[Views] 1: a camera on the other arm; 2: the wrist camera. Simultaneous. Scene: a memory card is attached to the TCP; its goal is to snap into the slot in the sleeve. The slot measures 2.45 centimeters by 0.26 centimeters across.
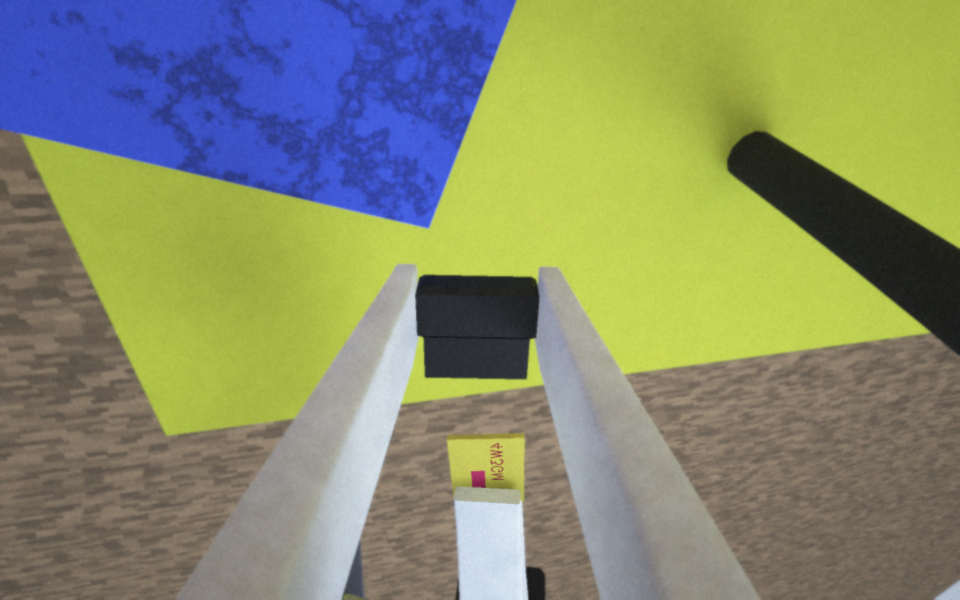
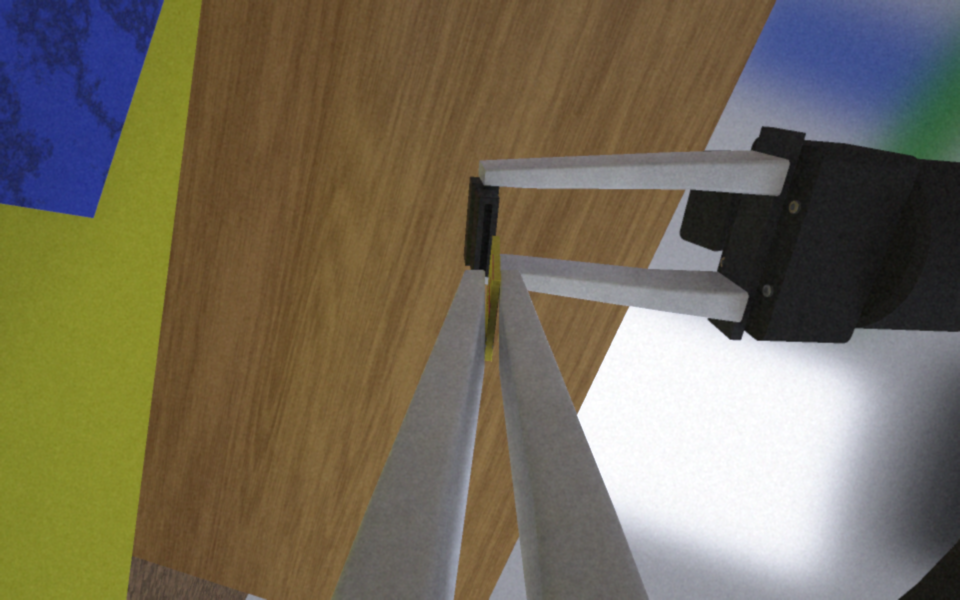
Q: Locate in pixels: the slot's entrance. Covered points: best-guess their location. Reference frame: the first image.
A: (476, 372)
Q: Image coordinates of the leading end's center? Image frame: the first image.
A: (485, 436)
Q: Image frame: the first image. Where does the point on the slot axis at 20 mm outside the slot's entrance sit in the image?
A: (475, 424)
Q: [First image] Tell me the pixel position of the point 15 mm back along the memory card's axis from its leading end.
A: (487, 467)
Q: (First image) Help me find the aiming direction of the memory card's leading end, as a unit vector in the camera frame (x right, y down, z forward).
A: [-0.04, -0.83, -0.56]
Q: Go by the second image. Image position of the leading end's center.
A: (492, 272)
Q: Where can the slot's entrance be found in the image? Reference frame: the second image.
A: (485, 238)
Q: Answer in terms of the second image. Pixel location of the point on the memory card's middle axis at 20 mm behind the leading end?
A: (492, 301)
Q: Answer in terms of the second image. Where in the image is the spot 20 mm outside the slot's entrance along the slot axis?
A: (491, 257)
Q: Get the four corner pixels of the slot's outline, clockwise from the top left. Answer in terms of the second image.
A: (484, 203), (492, 204), (486, 271), (478, 271)
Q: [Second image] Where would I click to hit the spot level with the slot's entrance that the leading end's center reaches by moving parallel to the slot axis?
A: (485, 247)
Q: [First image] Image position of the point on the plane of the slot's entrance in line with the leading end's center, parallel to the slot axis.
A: (487, 372)
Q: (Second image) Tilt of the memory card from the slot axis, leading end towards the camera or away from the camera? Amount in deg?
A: 1° towards
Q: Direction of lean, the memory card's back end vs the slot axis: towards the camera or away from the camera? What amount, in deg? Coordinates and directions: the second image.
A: 1° away
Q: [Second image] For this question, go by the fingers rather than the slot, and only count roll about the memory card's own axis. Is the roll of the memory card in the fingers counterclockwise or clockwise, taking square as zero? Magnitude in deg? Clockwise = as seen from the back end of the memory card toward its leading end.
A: 5° clockwise
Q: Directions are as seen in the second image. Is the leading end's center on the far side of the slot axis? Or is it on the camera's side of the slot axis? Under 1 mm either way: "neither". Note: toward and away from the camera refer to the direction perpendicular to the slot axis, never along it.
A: far side
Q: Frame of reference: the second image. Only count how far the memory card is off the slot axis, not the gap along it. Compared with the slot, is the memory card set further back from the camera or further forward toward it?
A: Further back
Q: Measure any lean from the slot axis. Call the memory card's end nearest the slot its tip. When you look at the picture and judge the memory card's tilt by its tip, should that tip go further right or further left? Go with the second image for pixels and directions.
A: The tip should go further left.
